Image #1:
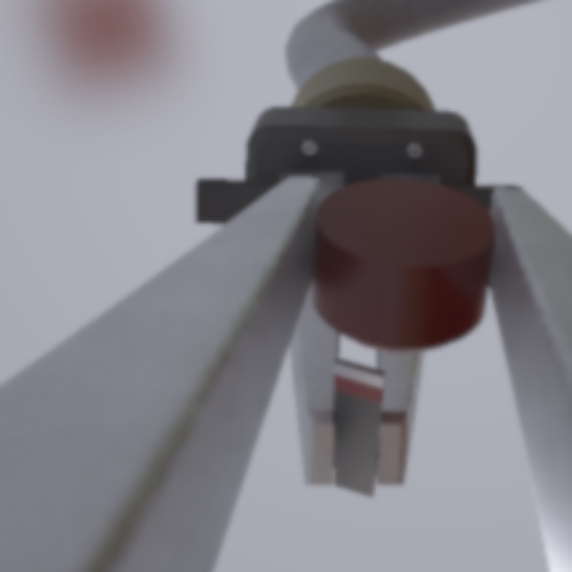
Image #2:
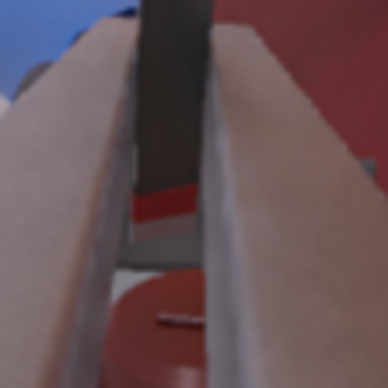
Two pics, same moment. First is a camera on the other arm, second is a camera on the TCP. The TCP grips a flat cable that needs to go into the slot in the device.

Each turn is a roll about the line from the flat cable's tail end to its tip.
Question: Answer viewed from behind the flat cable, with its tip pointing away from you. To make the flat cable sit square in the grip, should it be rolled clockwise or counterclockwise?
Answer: Clockwise
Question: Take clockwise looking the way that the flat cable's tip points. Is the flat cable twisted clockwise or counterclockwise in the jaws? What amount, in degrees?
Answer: Counterclockwise, 16.6°
